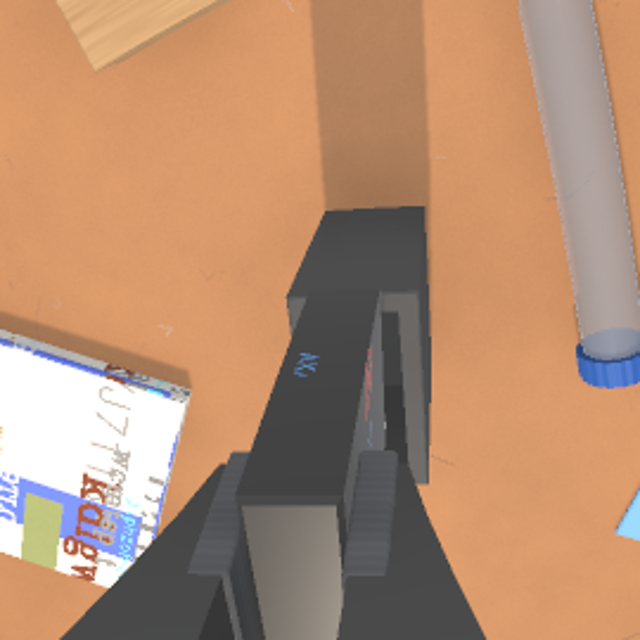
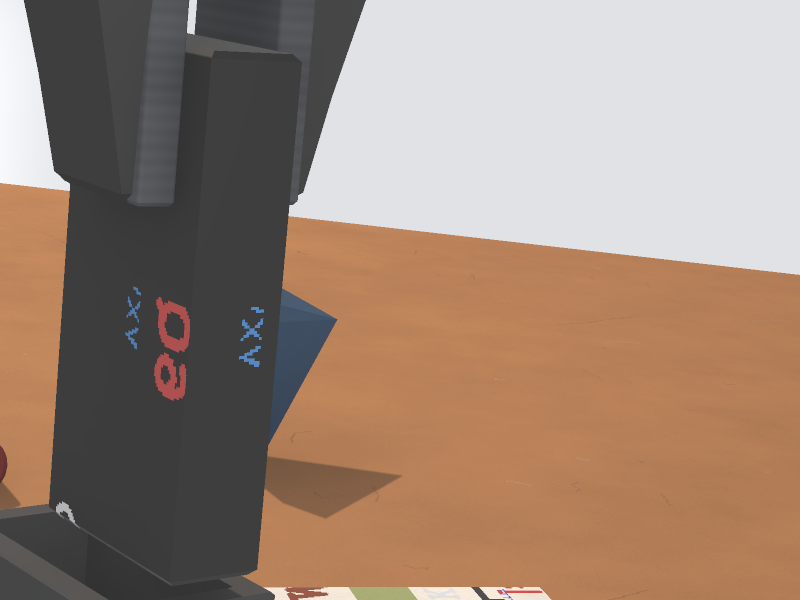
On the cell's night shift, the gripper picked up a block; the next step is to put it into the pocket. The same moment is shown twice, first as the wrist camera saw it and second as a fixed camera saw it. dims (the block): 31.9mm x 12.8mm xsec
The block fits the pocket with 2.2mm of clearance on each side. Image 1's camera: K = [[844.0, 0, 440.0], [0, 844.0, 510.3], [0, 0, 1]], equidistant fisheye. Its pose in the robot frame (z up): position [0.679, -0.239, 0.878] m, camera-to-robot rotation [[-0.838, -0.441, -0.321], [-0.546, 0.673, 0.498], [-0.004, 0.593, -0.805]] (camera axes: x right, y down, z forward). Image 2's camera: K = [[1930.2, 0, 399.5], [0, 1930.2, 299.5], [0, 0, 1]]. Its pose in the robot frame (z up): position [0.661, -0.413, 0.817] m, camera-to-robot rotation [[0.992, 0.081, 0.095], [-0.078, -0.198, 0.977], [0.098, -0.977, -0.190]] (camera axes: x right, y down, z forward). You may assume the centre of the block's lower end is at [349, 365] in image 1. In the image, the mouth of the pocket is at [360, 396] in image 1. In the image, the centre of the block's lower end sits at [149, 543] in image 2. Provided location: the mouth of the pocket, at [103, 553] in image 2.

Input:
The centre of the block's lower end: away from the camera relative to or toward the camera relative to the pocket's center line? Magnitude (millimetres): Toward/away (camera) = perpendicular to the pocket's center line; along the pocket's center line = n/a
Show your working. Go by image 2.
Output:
Image 2: tip at [149, 543], pocket at [103, 553]
Image 1: tip at [349, 365], pocket at [360, 396]
Let g be the gap along the axis, d the offset away from image 2's camera, and s the offset to the right in image 2
s ≈ 5.8 mm
In image 2 it looks 1.6 mm out along the axis: 0.95 g + 0.33 d = 1.6
In image 1 it looks -5.5 mm out along the axis: 0.49 g + 0.82 d - 0.29 s = -5.5
Solving: g = 4.2 mm, d = -7.1 mm
Final answer: Toward, 7.1 mm
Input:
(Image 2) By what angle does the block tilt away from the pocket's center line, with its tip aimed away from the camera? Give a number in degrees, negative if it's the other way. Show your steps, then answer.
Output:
If it were straight, the block would be seen about 71° from end-on
It's seen about 71° from end-on
Its rear end leans 71 - 71 = 0°
Final answer: 0
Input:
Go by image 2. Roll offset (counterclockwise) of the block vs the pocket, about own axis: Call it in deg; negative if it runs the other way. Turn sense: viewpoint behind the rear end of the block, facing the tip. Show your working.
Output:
Across its tip, its midline runs from [111, 548] to [185, 538]
Matched to the pocket, that would run from [112, 548] to [184, 538]
So it's rolled about 2° clockwise
Final answer: -2
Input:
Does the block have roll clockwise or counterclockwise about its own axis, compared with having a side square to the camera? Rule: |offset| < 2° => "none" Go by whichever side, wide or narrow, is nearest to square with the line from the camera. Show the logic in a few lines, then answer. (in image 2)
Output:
Across its tip, its midline runs from [111, 548] to [185, 538]
Square to the camera, that would run from [106, 540] to [191, 545]
So it's rolled about 32° counterclockwise
Final answer: Counterclockwise
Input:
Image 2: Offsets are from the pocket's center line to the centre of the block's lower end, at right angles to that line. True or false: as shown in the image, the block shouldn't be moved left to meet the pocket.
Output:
False
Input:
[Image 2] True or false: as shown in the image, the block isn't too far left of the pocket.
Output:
True
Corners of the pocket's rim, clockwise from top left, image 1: [308, 315], [398, 311], [408, 470], [328, 473]
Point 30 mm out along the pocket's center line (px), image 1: [346, 481]
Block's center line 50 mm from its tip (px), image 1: [316, 525]
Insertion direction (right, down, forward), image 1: [0.00, -0.59, 0.81]
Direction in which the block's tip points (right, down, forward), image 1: [0.00, -0.59, 0.81]
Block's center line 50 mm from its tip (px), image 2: [178, 166]
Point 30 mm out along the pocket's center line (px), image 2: [119, 336]
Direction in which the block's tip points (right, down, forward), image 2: [-0.10, 0.98, 0.19]
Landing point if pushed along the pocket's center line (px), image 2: [146, 573]
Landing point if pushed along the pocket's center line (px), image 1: [351, 356]
